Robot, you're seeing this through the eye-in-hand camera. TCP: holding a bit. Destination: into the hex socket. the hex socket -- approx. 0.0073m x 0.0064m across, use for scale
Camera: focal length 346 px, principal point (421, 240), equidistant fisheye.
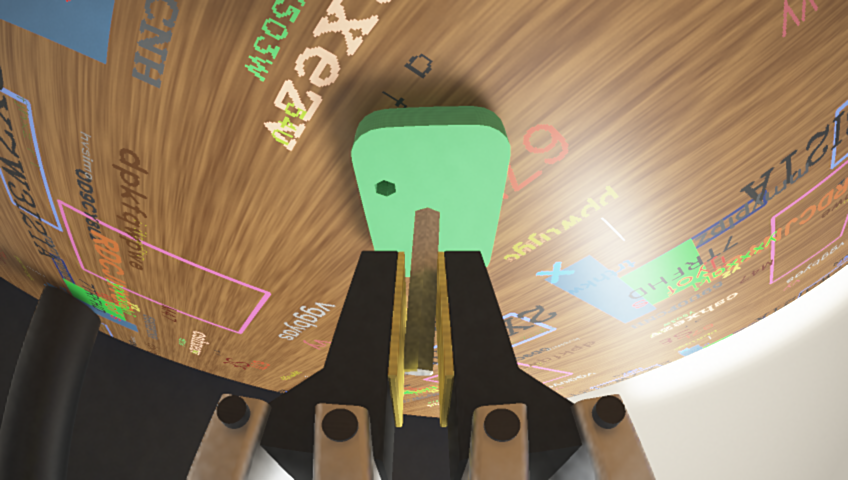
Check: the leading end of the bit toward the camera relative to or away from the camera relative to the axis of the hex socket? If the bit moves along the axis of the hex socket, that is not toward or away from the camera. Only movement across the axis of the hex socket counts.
toward

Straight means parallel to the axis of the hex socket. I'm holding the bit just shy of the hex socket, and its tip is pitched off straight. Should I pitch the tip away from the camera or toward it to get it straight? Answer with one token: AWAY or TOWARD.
AWAY

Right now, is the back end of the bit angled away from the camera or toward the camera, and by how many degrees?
Away from the camera, 7 degrees

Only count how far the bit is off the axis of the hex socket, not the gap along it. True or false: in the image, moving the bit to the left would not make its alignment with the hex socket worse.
True

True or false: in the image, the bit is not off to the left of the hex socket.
True
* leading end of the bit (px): (427, 214)
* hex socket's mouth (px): (385, 188)
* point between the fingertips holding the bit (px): (421, 282)
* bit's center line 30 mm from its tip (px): (420, 334)
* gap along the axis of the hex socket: 19.7 mm
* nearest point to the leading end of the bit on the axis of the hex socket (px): (380, 239)
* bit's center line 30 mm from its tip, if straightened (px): (429, 329)
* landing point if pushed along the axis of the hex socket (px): (426, 162)
